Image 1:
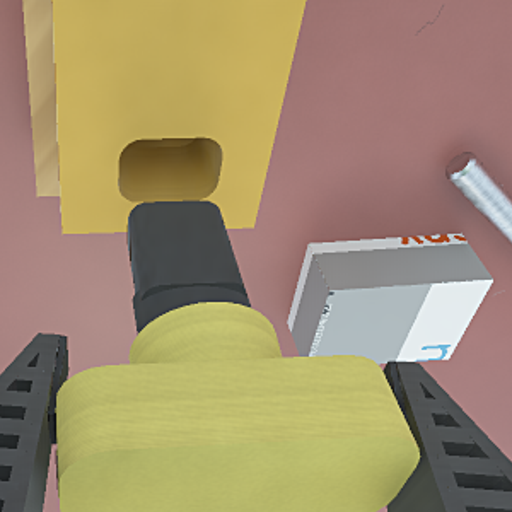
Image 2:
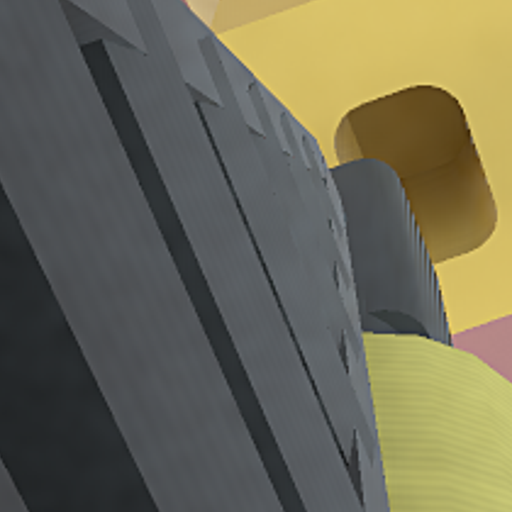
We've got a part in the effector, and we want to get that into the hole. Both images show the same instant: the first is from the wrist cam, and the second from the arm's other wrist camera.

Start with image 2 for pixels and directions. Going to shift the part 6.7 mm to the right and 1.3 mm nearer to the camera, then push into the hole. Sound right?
Yes. It's already straight, so go ahead.
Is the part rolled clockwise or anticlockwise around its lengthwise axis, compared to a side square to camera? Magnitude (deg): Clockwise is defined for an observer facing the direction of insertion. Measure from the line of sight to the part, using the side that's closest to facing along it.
15 deg anticlockwise
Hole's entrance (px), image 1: (169, 171)
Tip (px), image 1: (172, 225)
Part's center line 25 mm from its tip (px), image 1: (191, 307)
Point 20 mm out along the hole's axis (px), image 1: (184, 229)
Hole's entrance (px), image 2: (418, 181)
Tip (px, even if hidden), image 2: (361, 244)
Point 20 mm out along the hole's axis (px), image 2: (442, 285)
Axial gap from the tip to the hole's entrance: 8.7 mm
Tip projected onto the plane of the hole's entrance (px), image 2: (357, 202)
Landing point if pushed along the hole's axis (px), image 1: (166, 200)
